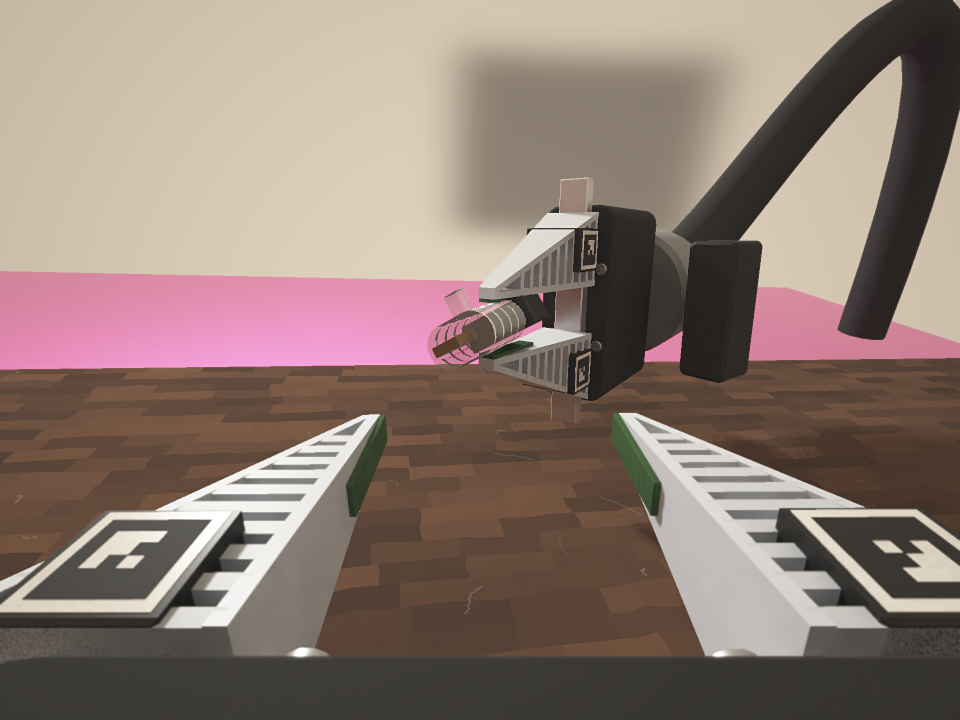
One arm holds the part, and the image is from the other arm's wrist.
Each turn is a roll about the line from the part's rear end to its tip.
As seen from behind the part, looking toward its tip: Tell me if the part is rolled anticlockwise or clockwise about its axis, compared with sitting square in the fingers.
clockwise
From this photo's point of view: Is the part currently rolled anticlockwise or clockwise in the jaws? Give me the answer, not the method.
anticlockwise
